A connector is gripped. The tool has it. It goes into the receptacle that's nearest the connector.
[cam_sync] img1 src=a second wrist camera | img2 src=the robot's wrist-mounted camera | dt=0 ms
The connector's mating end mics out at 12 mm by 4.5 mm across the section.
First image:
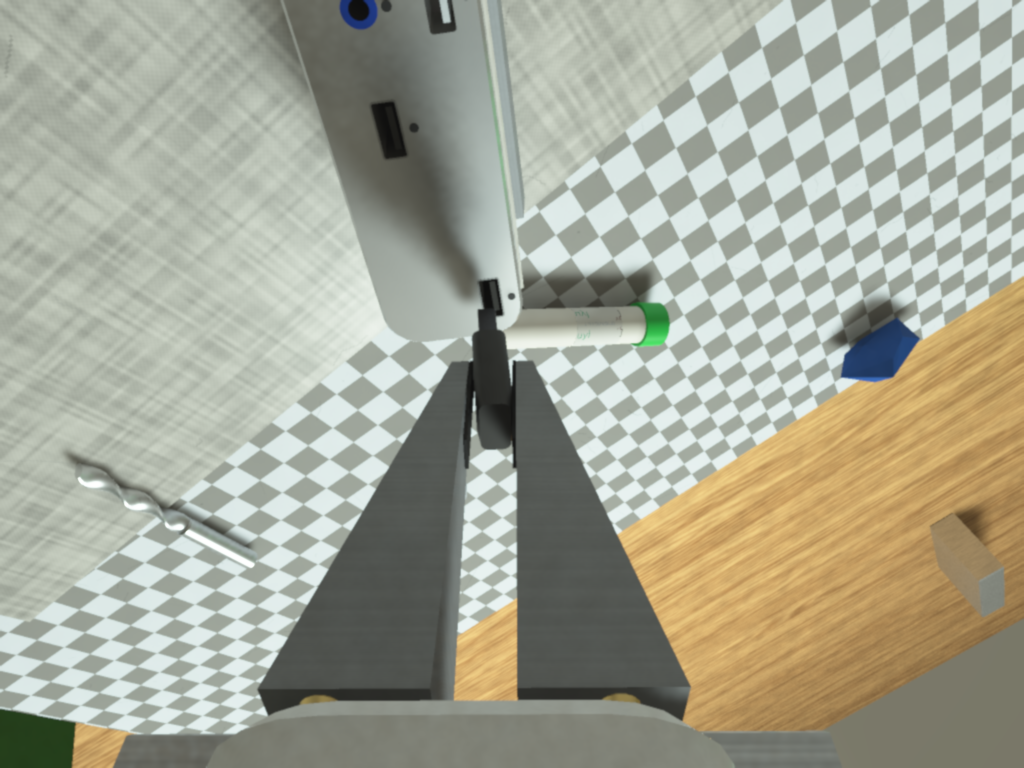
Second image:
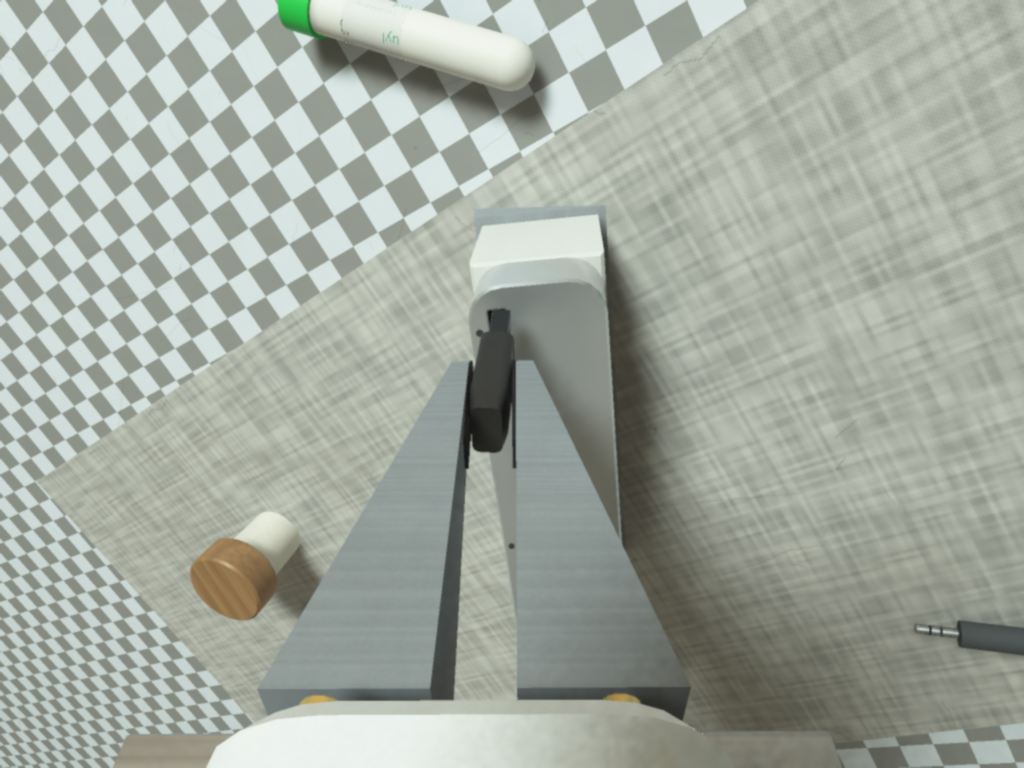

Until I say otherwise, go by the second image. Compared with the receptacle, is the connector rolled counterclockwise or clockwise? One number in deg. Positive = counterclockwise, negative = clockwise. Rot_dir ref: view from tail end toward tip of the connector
-6

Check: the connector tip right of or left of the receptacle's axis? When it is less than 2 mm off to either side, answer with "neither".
neither

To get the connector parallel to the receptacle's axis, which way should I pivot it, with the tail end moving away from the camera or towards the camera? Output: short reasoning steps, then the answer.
If it were straight, the connector would be seen about 24° from end-on
It's seen about 33° from end-on
Its tail end leans 33 - 24 = 9° away from the camera, so its tip points towards the camera
Answer: towards

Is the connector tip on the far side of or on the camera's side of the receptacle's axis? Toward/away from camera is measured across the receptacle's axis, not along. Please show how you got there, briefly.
The second image: tip at (502, 329), receptacle at (499, 331)
The first image: tip at (487, 328), receptacle at (491, 298)
Let g be the gap along the axis, d the offset away from the second image's camera, and s the offset to the right in the second image
s ≈ 0.7 mm
In the second image it looks -0.6 mm out along the axis: 0.41 g + 0.91 d = -0.6
In the first image it looks 7.5 mm out along the axis: 0.63 g - 0.76 d - 0.16 s = 7.5
Solving: g = 7.3 mm, d = -4.0 mm
Answer: camera's side

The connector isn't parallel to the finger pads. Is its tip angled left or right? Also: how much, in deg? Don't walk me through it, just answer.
right, 4°
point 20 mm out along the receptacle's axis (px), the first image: (494, 351)
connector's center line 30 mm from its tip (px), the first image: (493, 400)
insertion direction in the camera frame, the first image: [-0.06, -0.72, 0.69]
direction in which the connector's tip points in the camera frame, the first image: [-0.07, -0.59, 0.80]
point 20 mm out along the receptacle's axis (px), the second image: (492, 364)
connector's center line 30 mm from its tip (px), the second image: (490, 403)
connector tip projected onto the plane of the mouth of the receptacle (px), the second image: (504, 318)
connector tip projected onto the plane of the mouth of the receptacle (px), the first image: (486, 309)

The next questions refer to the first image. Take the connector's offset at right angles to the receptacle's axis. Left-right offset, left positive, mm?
1.5 mm

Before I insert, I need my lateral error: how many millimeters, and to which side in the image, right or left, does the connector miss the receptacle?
1.5 mm, left
